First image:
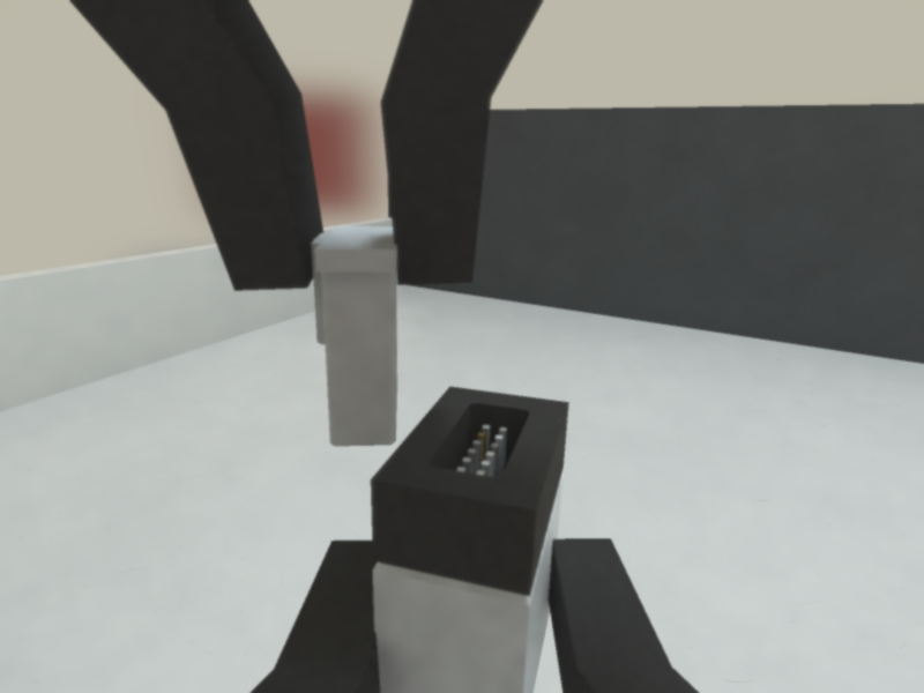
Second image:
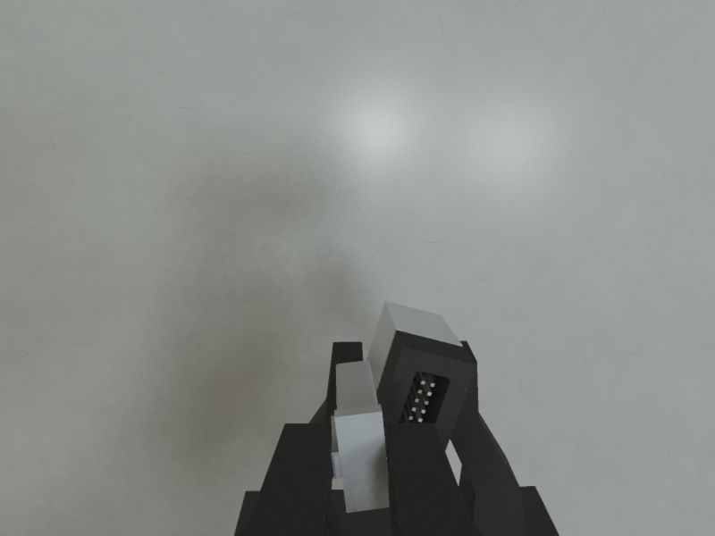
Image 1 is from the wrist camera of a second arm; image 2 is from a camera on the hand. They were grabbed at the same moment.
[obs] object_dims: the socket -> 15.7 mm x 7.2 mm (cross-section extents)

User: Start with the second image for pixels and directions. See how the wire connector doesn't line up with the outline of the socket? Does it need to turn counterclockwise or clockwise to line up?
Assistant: clockwise
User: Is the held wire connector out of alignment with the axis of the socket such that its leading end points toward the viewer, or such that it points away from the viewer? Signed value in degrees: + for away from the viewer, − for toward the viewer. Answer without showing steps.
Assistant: -0.1
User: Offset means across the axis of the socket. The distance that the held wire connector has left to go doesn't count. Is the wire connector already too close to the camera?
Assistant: Yes
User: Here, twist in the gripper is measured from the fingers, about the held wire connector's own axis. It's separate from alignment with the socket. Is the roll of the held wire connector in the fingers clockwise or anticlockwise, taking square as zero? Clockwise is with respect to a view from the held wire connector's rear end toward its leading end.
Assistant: anticlockwise
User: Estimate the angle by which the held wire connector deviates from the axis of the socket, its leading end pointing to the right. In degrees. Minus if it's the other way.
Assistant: -0.1
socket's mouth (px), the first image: [484, 435]
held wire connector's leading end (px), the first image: [367, 414]
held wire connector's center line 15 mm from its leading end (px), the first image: [363, 281]
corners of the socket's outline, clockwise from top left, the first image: [471, 402], [531, 410], [500, 478], [426, 465]
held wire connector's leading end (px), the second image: [356, 397]
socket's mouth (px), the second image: [421, 410]
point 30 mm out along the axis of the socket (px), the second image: [465, 531]
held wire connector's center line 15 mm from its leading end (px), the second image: [361, 444]
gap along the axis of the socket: 0.4 mm
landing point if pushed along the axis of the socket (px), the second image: [356, 396]
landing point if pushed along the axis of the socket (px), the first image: [367, 418]
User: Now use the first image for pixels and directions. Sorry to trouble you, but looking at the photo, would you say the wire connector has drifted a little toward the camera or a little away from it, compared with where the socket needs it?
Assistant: away
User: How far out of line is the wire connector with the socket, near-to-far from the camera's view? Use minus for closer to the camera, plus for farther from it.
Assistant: +4.3 mm
